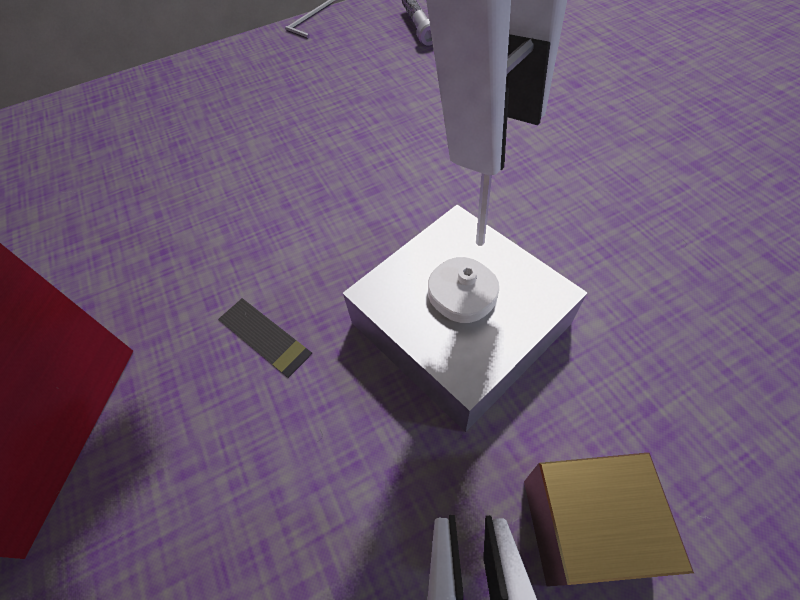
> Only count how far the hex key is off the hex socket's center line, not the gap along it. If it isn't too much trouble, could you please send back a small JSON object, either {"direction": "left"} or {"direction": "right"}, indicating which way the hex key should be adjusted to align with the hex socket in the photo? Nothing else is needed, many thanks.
{"direction": "left"}
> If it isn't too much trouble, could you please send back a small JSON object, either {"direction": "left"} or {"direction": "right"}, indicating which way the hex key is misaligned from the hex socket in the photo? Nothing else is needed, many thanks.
{"direction": "right"}
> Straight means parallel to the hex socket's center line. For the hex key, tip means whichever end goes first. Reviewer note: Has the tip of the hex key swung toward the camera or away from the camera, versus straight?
The tip has swung 5° toward the camera.
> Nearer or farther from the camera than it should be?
farther
